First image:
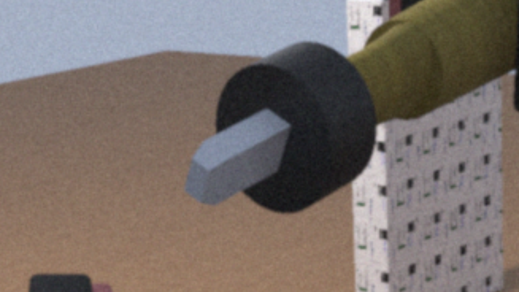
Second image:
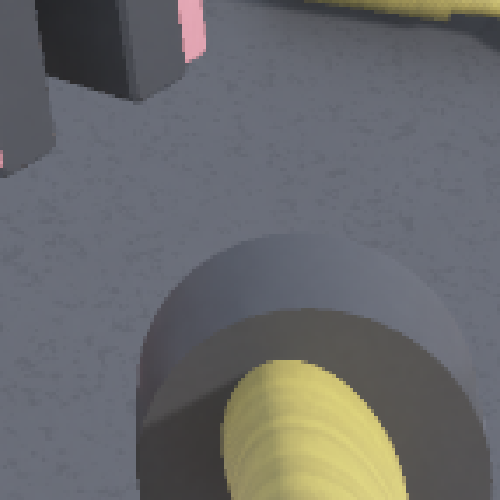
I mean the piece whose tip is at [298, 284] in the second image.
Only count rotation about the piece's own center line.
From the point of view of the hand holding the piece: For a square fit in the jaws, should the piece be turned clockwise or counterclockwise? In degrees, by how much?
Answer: clockwise, 19°
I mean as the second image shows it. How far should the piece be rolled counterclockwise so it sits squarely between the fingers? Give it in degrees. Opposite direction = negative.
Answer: -19
